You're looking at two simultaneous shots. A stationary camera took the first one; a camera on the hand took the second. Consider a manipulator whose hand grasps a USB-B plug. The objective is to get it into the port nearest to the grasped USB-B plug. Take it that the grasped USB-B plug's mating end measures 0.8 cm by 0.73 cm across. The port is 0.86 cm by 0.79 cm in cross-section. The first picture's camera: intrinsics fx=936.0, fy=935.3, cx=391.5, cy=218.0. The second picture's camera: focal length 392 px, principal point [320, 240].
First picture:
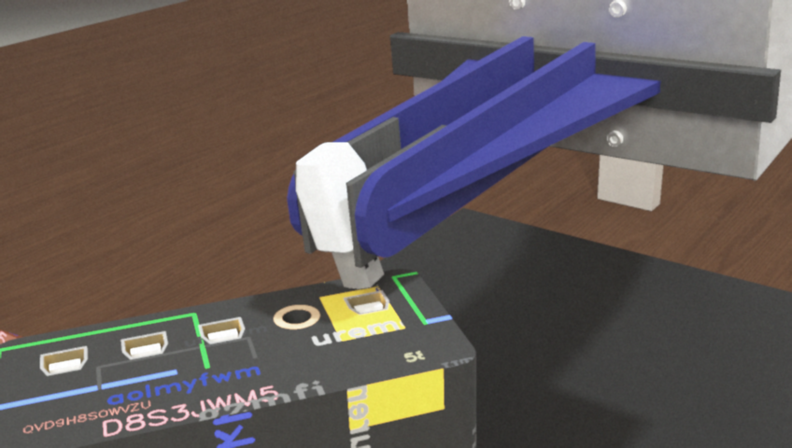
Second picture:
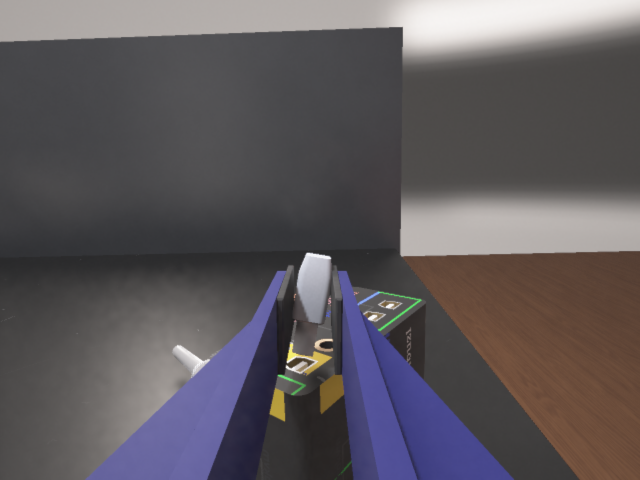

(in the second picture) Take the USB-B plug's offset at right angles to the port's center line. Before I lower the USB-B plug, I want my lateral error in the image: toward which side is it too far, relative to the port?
The right.
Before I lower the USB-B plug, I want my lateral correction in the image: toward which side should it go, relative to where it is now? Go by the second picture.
The left.
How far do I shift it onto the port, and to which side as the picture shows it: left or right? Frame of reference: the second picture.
1.3 mm to the left
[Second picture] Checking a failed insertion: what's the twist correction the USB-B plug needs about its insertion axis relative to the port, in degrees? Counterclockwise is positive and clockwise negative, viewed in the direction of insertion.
-37°
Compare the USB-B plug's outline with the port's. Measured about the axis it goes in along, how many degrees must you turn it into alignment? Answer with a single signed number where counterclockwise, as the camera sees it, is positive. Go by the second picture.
-37 degrees
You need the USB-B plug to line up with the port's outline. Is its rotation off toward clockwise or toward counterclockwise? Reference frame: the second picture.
It's off toward counterclockwise.
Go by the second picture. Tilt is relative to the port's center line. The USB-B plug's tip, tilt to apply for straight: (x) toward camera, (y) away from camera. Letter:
y
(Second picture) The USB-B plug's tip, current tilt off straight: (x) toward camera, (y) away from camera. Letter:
x
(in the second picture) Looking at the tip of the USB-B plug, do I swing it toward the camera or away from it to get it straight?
Away
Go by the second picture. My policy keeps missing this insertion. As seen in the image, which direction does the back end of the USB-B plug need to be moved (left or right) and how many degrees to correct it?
Left, 12 degrees
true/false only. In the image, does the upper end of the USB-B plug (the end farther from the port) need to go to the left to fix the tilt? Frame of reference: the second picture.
true
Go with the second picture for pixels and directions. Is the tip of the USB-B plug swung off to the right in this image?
No.
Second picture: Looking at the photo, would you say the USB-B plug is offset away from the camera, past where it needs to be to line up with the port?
No
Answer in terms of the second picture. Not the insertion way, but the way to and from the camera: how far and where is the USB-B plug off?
1.4 mm too close to the camera
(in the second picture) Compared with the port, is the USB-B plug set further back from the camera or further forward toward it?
Further forward
